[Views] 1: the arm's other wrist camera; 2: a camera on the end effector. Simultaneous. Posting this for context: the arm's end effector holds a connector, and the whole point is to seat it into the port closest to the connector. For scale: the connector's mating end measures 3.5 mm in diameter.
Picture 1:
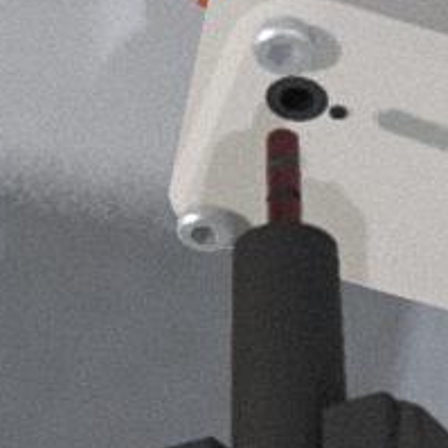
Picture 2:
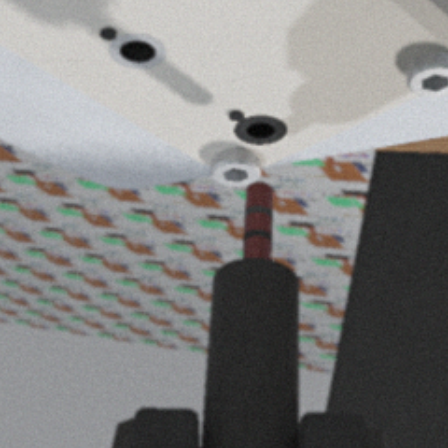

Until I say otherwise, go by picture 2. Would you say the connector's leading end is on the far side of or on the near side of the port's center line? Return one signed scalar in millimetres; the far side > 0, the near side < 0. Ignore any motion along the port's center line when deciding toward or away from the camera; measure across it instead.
+2.0
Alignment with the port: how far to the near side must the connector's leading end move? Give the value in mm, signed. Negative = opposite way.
+2.0
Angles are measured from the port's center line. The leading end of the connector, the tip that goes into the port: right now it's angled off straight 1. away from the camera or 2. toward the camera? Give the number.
1
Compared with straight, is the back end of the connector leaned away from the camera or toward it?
Toward the camera
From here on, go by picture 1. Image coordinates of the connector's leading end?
(282, 135)
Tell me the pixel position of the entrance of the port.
(296, 99)
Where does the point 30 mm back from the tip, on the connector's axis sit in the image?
(289, 410)
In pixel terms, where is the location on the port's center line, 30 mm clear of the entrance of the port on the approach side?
(269, 335)
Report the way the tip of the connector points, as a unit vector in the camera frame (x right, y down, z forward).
[0.00, -0.70, 0.72]
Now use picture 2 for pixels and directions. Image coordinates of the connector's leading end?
(259, 187)
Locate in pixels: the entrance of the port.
(260, 130)
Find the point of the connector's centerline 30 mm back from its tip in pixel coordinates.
(251, 412)
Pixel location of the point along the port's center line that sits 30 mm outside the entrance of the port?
(265, 356)
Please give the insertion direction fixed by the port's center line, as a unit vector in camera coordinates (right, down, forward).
[0.01, -0.78, 0.62]
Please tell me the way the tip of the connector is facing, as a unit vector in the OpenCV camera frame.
[0.06, -0.69, 0.72]
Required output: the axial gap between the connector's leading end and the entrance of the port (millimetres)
7.2 mm
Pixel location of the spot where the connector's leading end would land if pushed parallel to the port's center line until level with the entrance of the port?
(258, 139)
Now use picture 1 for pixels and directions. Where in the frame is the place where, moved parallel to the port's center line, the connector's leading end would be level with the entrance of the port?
(288, 86)
